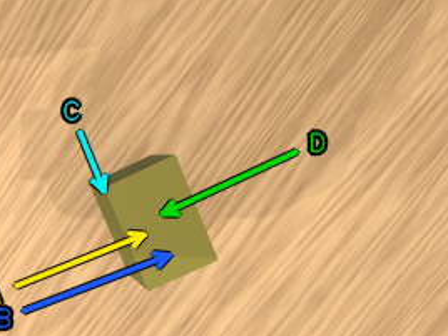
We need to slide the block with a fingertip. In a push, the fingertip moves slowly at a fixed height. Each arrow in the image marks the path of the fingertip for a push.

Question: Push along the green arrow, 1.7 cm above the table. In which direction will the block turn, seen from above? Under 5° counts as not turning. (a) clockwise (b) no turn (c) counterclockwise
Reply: b
